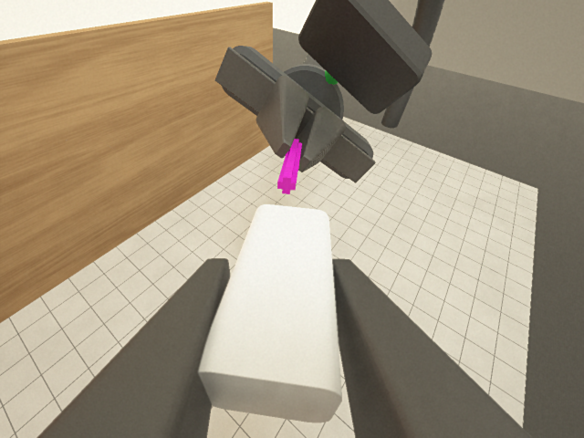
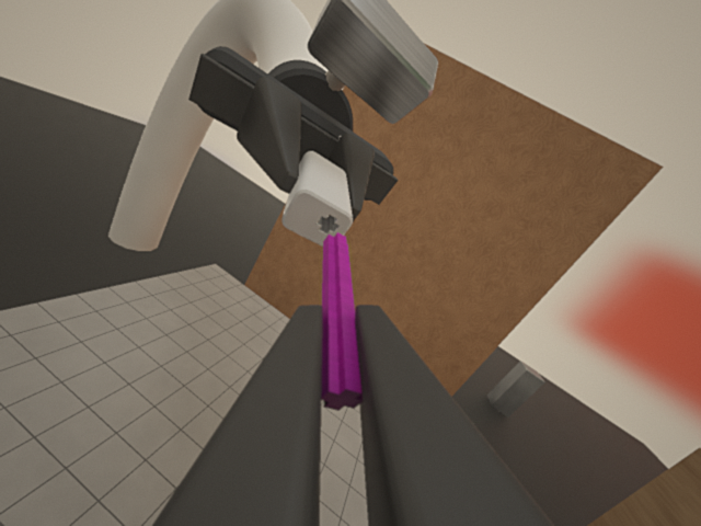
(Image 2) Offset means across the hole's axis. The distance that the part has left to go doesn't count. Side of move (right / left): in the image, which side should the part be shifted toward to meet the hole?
Left
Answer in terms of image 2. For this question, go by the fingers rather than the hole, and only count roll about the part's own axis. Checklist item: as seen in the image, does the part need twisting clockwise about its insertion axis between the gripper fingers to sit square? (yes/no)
No
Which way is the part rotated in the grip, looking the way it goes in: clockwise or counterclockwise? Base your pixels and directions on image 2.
clockwise
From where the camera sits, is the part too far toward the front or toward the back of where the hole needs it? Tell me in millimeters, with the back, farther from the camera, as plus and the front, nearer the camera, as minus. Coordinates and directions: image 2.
-4.1 mm
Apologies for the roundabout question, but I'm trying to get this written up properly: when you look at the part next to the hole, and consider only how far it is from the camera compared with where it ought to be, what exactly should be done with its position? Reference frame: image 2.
Move it farther from the camera
